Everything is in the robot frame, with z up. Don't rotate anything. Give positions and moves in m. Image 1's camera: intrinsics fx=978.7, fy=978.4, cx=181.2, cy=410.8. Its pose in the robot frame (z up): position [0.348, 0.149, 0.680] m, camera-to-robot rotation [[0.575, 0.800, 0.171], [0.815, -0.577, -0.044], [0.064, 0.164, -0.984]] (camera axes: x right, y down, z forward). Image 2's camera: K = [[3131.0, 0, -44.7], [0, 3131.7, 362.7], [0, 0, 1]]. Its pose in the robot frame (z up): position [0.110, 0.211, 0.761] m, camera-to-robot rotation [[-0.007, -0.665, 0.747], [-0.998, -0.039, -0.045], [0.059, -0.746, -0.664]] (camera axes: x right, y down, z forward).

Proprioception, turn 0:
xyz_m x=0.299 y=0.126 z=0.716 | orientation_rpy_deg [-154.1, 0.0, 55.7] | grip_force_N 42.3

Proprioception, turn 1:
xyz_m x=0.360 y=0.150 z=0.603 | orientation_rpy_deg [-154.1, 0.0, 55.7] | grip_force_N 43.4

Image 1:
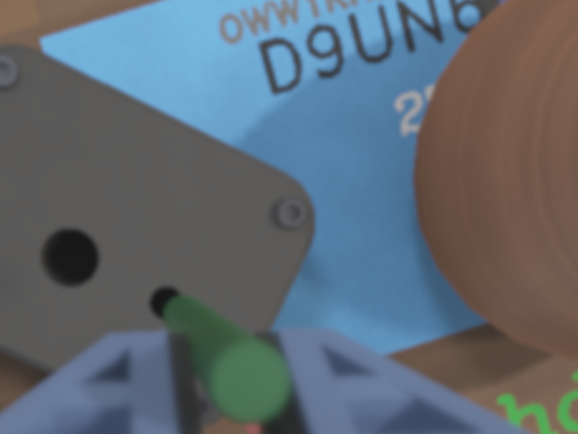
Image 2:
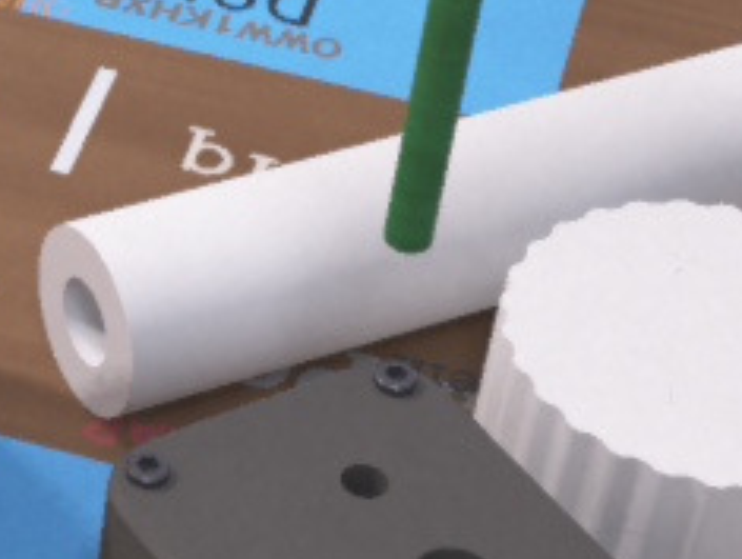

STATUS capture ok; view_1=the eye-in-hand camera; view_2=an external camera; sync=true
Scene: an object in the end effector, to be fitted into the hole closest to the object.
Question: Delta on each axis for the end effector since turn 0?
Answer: x=0.061 y=0.024 z=-0.113
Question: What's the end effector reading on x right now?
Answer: 0.360
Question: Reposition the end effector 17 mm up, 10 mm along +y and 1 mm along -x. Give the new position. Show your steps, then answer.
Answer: Now at x=0.360 y=0.150 z=0.603
Move by x=-0.001 y=0.010 z=0.017
x: 0.360 - 0.001 = 0.359
y: 0.150 + 0.010 = 0.160
z: 0.603 + 0.017 = 0.620
Answer: x=0.359 y=0.160 z=0.620
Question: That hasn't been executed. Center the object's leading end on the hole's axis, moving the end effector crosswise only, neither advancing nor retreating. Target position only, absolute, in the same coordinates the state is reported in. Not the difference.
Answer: x=0.360 y=0.149 z=0.603
